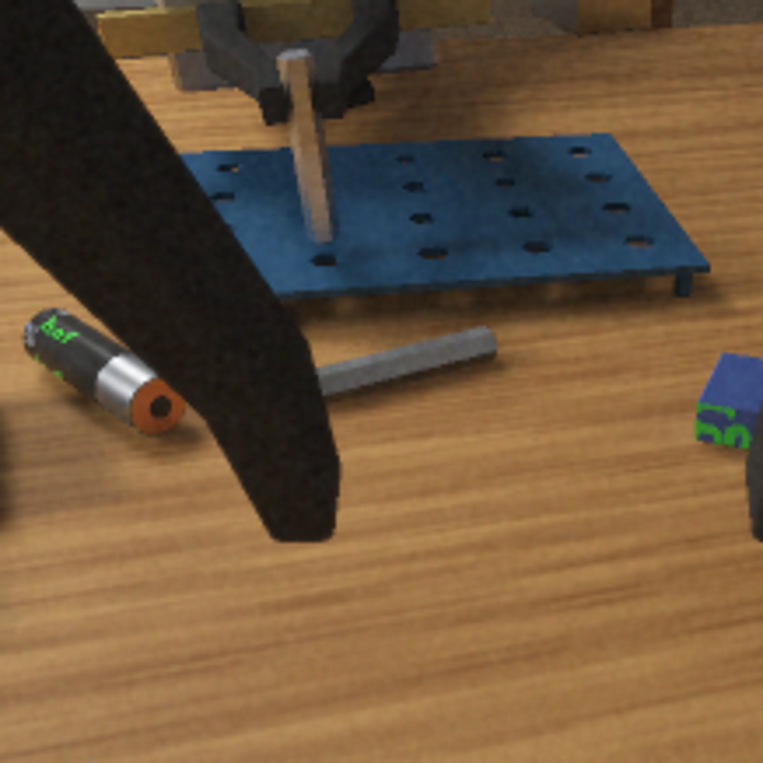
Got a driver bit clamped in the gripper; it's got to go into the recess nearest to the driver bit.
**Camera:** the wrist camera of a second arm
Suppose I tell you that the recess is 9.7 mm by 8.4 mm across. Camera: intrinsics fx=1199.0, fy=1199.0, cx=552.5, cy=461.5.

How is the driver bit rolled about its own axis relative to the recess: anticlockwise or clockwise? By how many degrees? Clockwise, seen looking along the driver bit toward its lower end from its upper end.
Can't tell exactly from this view: somewhere between 36° clockwise and 13° anticlockwise. I'd look again from closer, or from another side.
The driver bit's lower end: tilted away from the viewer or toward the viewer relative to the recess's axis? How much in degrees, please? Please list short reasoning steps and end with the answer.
If it were straight, the driver bit would be seen about 69° from end-on
It's seen about 68° from end-on
Its upper end leans 69 - 68 = 1° toward the viewer, so its lower end points away from the viewer
Answer: away, 1°
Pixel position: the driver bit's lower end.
[324, 238]
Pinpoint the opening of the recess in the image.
[326, 259]
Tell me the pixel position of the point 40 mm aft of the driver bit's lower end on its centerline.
[300, 90]
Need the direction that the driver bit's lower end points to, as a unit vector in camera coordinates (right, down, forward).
[0.04, 0.83, 0.55]
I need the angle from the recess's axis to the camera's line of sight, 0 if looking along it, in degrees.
68°
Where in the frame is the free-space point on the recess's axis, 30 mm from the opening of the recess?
[315, 151]
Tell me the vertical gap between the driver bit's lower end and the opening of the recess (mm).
5.2 mm
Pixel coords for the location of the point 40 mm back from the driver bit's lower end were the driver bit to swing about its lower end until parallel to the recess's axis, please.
[309, 89]
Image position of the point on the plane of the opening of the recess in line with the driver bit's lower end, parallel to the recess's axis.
[326, 256]
